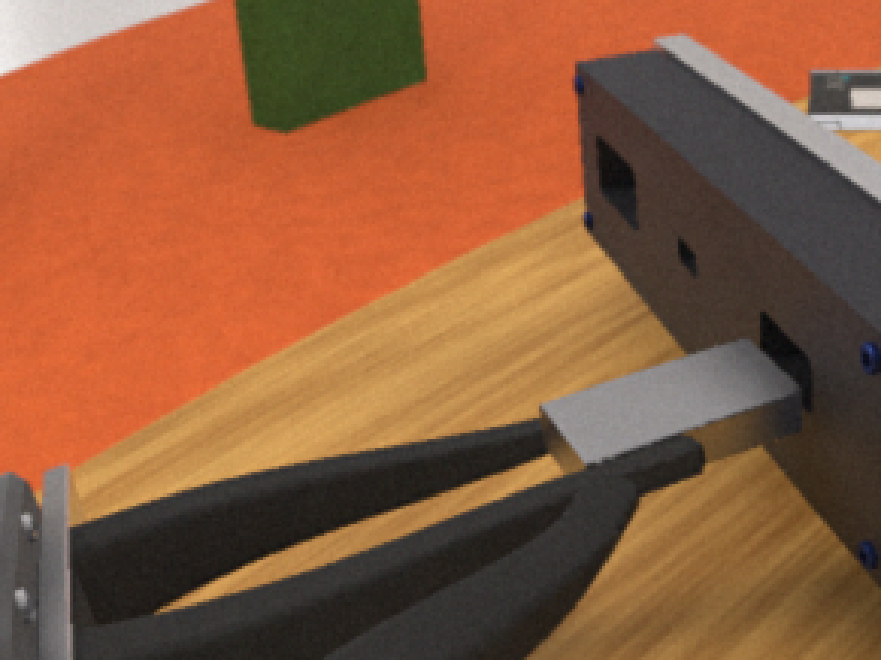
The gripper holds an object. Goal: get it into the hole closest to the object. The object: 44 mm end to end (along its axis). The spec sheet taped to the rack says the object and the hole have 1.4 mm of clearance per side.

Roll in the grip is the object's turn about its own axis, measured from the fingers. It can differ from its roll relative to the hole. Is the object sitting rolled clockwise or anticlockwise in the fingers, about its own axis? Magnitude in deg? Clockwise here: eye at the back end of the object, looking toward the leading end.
16 degrees clockwise

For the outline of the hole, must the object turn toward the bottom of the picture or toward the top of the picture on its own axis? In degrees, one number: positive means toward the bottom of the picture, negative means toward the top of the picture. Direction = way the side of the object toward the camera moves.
-4

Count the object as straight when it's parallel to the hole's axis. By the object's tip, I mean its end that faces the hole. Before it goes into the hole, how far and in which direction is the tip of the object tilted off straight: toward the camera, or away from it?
5° away from the camera

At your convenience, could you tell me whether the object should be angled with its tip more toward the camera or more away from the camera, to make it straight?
Toward

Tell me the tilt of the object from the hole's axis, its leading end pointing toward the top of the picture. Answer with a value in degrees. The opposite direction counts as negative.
4

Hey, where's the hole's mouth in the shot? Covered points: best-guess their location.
(785, 360)

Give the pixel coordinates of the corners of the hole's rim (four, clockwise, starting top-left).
(759, 306), (812, 359), (812, 418), (761, 361)

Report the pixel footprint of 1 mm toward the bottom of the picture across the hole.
5.1

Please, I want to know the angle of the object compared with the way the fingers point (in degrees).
0

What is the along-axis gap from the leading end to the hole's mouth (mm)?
4

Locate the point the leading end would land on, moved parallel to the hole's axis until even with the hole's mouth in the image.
(793, 378)
